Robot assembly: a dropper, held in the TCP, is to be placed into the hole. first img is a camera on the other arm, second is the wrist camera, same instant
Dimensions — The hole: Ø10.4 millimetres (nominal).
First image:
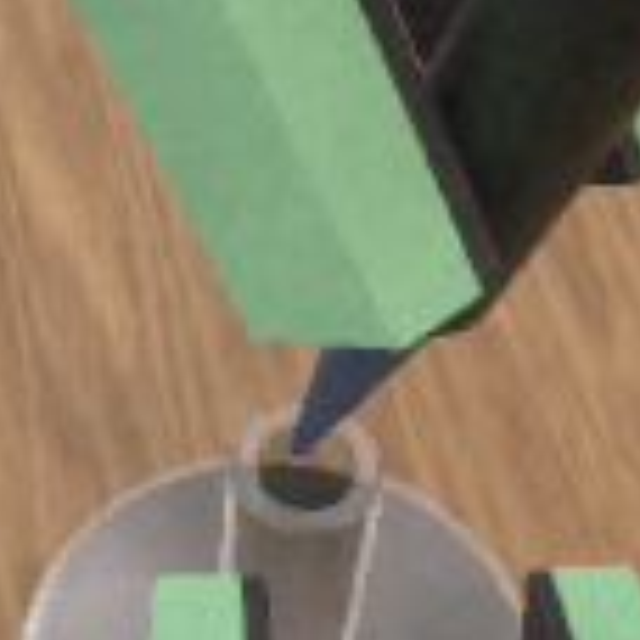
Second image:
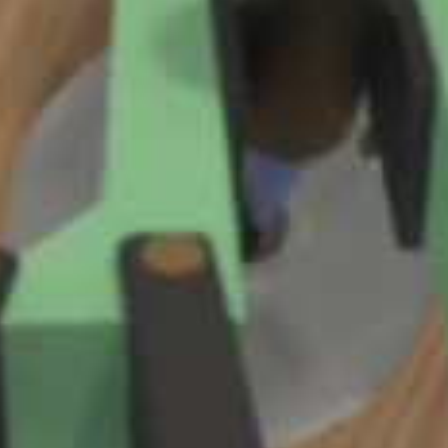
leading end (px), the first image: (298, 448)
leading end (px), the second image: (262, 218)
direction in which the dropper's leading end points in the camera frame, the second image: [0.00, 0.37, 0.93]
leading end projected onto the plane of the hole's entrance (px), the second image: (258, 220)
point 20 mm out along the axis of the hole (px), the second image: (260, 212)
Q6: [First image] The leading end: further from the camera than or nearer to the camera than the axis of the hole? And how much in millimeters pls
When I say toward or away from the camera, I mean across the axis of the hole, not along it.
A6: nearer, 1.2 mm
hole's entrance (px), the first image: (306, 466)
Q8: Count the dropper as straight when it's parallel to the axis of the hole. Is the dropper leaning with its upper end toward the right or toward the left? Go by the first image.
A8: Its upper end is leaning toward the right.
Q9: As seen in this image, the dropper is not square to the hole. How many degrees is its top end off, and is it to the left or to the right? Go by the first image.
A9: 12 degrees, to the right
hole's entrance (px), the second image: (245, 220)
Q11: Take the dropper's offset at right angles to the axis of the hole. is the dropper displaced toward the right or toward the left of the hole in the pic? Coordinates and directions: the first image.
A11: toward the left
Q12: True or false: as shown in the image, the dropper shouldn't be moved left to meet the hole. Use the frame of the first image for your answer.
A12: True
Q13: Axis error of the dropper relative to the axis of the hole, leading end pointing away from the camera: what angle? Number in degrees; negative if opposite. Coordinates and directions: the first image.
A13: 10
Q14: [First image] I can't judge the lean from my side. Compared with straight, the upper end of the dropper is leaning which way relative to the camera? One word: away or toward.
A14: toward
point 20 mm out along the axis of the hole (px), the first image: (322, 342)
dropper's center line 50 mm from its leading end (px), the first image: (466, 188)
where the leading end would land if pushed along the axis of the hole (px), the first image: (294, 474)
